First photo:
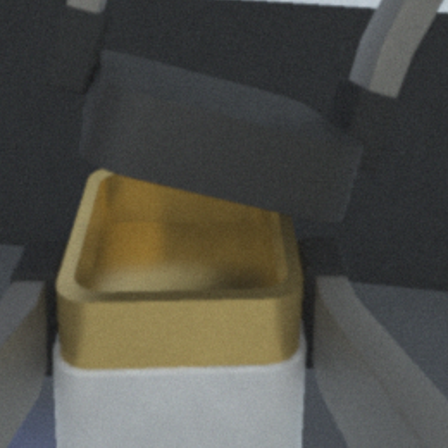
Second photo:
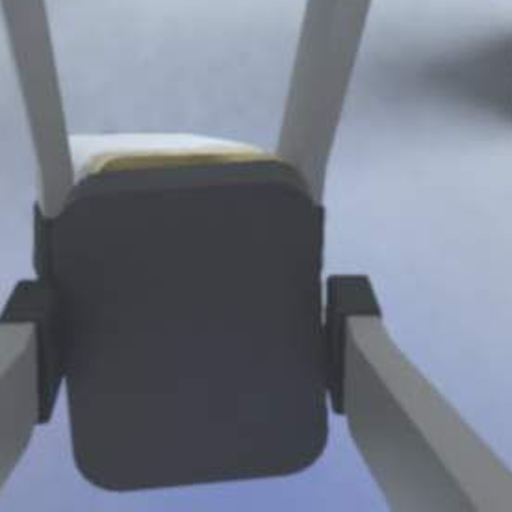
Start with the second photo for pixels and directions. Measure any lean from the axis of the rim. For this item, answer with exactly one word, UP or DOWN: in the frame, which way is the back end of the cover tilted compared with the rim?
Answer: DOWN
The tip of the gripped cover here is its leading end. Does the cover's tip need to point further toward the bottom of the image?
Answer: Yes
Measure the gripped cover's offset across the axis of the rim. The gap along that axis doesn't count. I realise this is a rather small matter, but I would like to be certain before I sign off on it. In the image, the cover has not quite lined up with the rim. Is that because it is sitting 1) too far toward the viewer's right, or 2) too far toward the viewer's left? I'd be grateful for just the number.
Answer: 2
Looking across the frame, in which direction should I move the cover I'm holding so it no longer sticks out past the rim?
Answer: To the right.
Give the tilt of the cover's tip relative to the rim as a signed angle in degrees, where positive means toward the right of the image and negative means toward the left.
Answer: +15.5°
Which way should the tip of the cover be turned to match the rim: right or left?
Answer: Left
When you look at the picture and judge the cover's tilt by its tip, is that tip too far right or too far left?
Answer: The tip is too far right.
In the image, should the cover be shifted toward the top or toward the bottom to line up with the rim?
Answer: Toward the top
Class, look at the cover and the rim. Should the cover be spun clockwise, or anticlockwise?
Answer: clockwise
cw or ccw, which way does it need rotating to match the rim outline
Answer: cw
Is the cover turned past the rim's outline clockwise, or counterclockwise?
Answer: counterclockwise
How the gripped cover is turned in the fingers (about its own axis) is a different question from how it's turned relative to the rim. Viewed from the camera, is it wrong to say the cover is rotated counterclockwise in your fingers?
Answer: No
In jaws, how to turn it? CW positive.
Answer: +4.0°
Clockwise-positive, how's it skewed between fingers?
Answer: -4.0°
